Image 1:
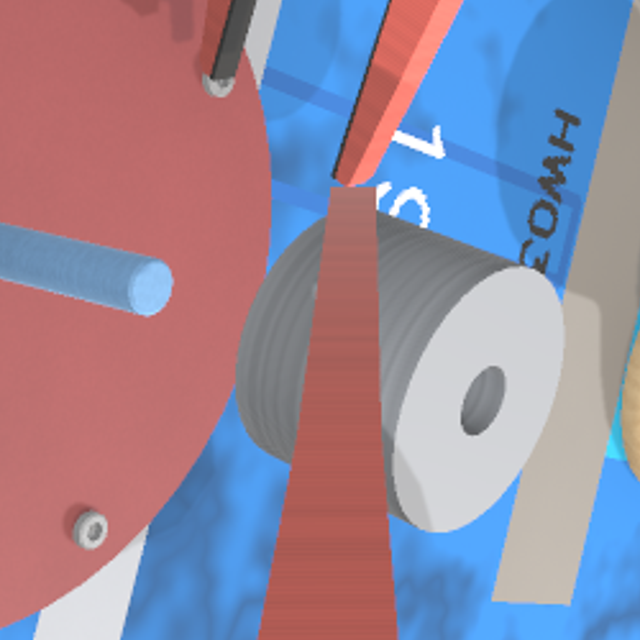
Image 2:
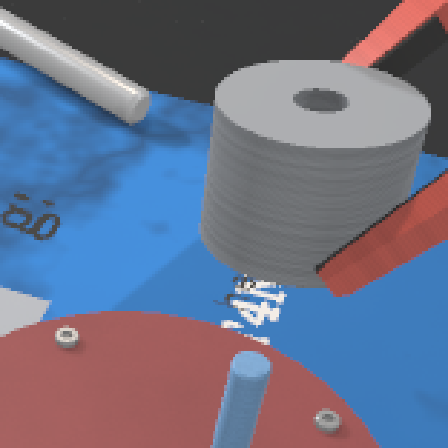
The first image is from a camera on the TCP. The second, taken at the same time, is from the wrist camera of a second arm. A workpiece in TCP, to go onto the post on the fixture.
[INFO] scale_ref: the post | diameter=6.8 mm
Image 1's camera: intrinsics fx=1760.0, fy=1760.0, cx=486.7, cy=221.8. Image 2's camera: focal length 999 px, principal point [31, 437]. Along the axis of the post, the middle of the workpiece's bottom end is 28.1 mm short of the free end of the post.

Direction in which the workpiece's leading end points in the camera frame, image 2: [0.01, 0.74, 0.68]
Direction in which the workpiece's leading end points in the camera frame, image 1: [-0.80, -0.29, 0.53]
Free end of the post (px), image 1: [152, 287]
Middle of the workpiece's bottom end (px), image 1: [326, 332]
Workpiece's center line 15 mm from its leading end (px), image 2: [313, 141]
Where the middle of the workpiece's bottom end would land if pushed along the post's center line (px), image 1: [144, 288]

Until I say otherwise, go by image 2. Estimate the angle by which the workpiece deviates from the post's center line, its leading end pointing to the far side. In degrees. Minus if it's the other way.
-8

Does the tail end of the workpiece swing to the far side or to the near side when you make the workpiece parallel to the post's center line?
Near side
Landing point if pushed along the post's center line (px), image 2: [260, 364]
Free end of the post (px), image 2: [252, 363]
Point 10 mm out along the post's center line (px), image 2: [263, 322]
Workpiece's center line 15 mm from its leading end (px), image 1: [438, 381]

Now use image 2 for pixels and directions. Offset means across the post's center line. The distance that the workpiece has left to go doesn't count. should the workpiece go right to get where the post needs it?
no

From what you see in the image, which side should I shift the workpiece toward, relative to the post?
The left
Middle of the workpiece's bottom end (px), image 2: [295, 236]
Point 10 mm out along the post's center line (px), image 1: [214, 302]
